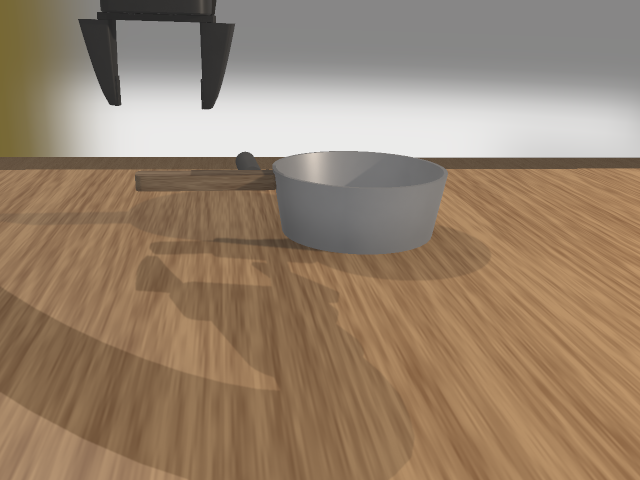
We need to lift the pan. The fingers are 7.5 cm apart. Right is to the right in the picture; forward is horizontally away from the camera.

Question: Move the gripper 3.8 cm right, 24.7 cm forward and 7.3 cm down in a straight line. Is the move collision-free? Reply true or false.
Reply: true
